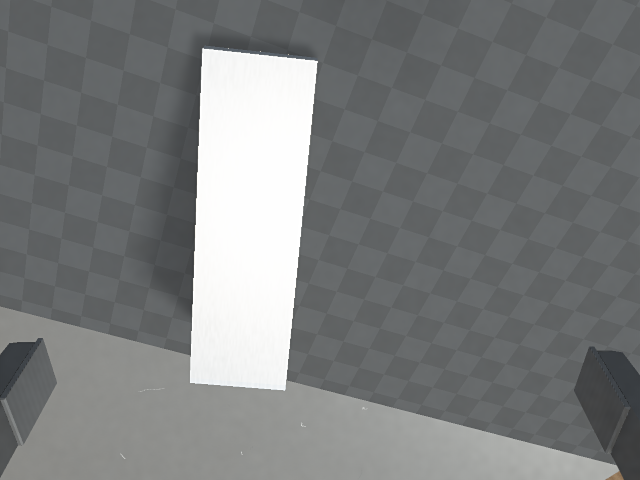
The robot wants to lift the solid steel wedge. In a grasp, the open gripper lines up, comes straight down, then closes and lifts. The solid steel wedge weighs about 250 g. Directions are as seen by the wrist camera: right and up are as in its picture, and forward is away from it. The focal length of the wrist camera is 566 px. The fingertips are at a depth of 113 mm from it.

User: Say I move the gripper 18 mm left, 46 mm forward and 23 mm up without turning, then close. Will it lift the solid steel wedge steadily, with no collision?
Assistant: Yes.

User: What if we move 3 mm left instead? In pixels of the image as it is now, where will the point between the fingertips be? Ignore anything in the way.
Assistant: [299, 364]

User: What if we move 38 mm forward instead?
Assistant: [317, 333]
